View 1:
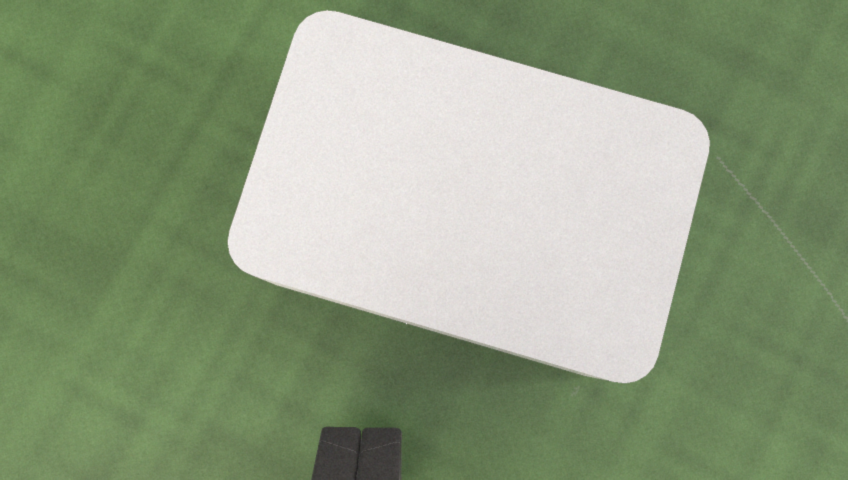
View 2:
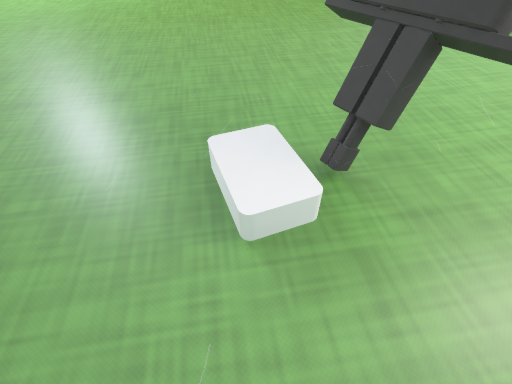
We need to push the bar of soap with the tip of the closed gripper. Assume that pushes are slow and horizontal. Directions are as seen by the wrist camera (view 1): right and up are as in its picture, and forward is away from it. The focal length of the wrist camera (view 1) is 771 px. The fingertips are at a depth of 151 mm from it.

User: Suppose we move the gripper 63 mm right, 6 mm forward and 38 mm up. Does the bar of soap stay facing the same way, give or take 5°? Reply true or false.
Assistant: false

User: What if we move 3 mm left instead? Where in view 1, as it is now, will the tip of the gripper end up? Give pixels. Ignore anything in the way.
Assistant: (344, 465)

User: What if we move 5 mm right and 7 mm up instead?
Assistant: (389, 428)
